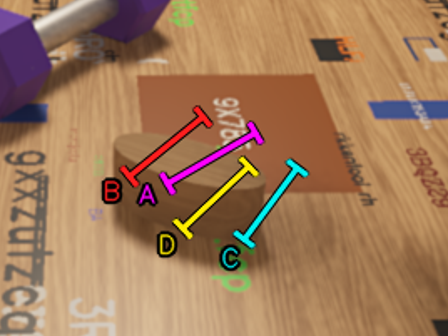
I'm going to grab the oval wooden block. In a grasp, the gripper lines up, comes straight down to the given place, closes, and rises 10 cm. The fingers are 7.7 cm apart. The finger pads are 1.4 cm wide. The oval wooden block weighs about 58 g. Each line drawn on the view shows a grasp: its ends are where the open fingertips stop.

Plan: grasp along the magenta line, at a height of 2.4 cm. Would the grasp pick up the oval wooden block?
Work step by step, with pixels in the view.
Open fingertips: [167, 183] and [255, 133]
Way in: a finger hits the oval wooden block at [158, 164].
Answer: No.
